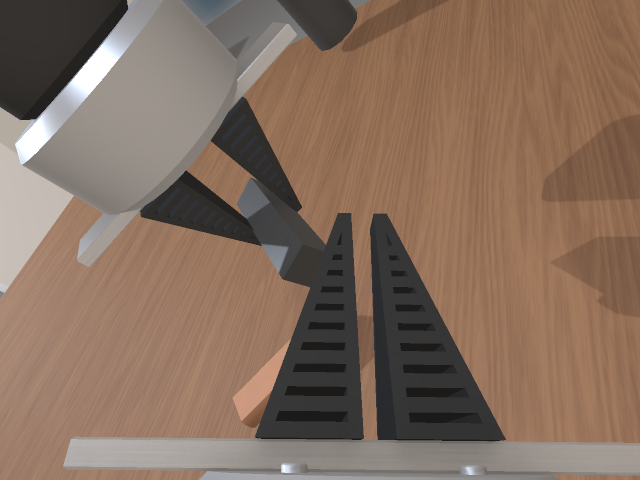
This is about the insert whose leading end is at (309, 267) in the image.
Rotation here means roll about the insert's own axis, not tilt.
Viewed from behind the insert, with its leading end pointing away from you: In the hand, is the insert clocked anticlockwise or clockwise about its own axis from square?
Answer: clockwise
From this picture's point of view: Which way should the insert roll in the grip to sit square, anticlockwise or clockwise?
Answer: clockwise
